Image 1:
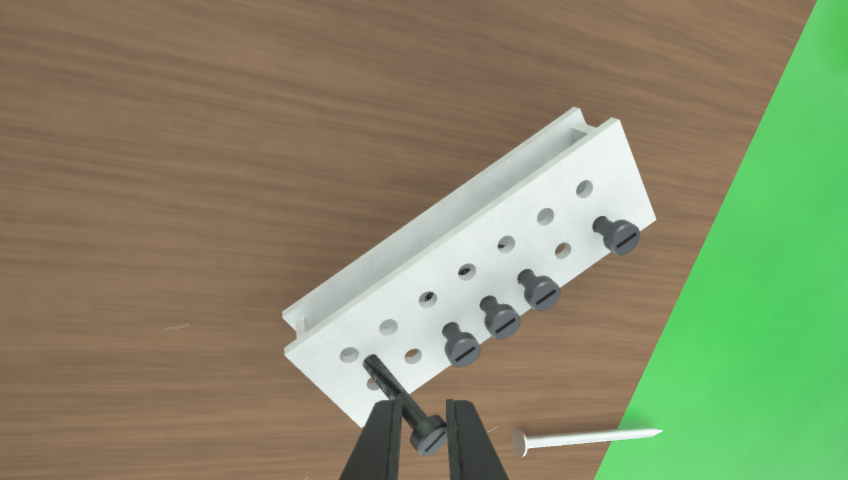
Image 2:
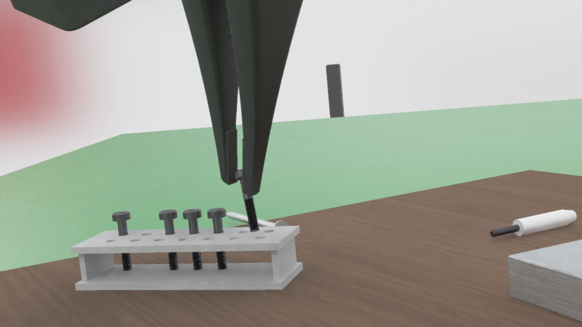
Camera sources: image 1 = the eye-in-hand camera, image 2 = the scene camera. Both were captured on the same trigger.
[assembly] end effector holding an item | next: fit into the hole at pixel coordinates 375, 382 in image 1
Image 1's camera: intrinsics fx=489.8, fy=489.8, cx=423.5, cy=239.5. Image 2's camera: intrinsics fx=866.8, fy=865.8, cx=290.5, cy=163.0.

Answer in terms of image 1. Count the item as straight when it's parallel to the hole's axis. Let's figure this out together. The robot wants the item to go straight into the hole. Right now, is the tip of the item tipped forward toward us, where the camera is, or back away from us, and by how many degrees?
Forward toward us, 12 degrees.
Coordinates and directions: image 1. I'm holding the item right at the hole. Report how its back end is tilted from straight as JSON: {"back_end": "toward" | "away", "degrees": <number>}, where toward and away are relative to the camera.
{"back_end": "away", "degrees": 12}
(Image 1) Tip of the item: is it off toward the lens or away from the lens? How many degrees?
Toward the lens, 12°
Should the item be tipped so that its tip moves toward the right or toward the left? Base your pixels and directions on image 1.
Its tip should move toward the right.
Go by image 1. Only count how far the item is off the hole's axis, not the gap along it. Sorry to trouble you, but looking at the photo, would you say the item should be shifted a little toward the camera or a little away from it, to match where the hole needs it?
away
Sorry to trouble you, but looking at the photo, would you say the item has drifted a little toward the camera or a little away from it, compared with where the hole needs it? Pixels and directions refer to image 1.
toward
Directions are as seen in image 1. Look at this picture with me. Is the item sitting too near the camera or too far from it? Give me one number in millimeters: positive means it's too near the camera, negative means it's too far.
+10.4 mm
